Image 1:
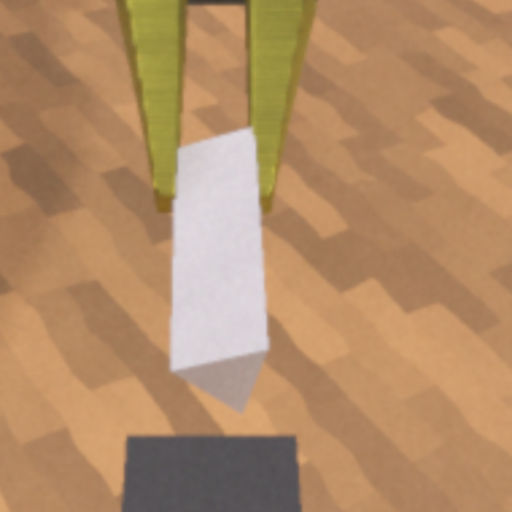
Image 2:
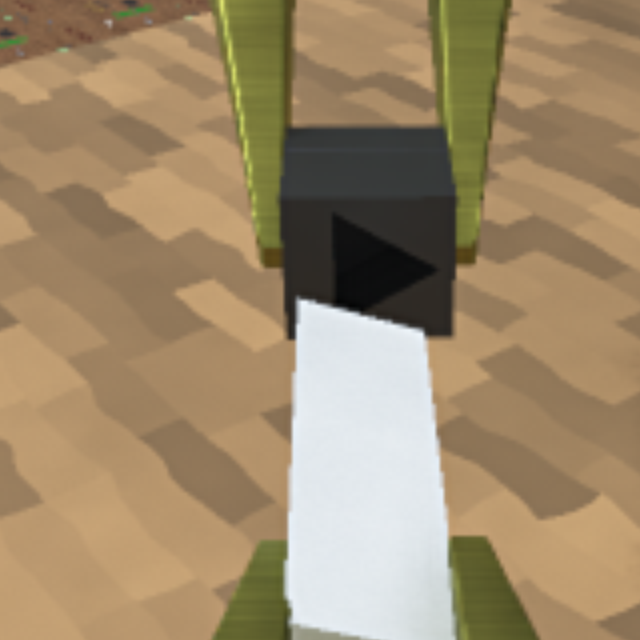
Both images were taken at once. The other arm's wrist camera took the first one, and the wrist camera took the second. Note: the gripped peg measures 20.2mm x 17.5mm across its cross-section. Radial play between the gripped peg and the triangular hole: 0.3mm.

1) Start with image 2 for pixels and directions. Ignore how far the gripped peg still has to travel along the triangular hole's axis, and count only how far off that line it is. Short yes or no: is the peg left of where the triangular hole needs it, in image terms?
Yes

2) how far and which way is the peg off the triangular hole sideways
3.2 mm left

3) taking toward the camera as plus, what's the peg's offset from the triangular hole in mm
-1.3 mm

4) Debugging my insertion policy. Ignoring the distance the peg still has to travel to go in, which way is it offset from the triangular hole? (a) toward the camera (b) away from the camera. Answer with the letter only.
b

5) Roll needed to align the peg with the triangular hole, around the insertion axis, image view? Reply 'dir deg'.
cw 13
